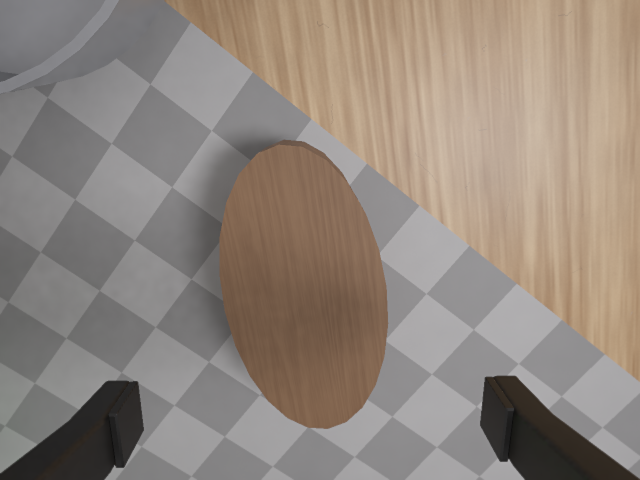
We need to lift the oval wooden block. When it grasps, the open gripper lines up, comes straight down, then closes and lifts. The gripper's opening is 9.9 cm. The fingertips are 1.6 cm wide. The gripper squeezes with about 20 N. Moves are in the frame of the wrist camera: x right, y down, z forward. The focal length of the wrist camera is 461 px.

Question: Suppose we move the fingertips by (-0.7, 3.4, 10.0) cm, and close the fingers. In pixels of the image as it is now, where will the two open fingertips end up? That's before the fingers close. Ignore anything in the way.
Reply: (204, 401) and (399, 398)

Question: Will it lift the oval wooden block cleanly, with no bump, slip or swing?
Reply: No

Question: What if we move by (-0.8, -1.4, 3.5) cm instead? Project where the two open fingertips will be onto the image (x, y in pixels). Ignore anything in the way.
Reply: (157, 332) and (426, 329)

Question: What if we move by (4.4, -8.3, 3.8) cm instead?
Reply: (300, 145) and (563, 144)

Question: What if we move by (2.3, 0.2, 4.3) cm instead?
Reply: (244, 370) and (501, 366)

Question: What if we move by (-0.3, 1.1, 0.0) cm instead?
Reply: (132, 444) and (472, 439)

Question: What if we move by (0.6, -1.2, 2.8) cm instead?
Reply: (189, 341) and (469, 338)

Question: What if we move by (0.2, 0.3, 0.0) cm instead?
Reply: (150, 417) and (489, 412)

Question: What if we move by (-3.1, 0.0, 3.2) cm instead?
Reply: (90, 373) and (365, 369)
